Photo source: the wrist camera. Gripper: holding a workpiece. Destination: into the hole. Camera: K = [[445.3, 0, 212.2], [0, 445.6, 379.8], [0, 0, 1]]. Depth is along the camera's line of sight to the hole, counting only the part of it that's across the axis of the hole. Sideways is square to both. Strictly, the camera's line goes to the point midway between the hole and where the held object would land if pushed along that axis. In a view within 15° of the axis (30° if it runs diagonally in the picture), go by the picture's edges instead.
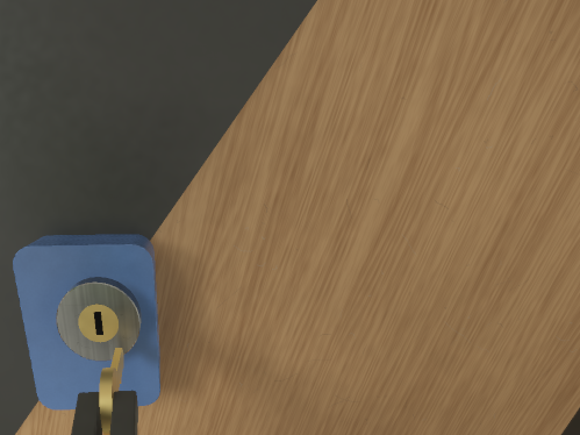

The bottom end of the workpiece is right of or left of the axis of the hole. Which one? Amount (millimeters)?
Right, 11.0 mm
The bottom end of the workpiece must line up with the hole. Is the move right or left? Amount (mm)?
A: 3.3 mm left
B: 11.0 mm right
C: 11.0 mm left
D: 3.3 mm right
C
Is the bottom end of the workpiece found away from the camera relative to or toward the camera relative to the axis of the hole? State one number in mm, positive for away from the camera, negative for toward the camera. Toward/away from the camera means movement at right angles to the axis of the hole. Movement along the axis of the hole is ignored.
8.4
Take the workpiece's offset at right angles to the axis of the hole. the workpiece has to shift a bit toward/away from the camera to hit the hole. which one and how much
toward, 8.4 mm
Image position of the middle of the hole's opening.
[98, 323]
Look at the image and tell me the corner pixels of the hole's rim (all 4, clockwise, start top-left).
[93, 312], [101, 311], [103, 334], [96, 335]
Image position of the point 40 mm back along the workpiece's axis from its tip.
[109, 405]
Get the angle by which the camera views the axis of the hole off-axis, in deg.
20 deg
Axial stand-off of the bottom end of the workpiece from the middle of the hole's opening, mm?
3.7 mm
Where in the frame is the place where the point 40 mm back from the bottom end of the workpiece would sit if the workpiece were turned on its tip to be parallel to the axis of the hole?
[109, 405]
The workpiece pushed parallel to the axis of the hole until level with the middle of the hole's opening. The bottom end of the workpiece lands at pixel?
[121, 352]
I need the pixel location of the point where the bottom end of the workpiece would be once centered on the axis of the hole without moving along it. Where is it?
[97, 326]
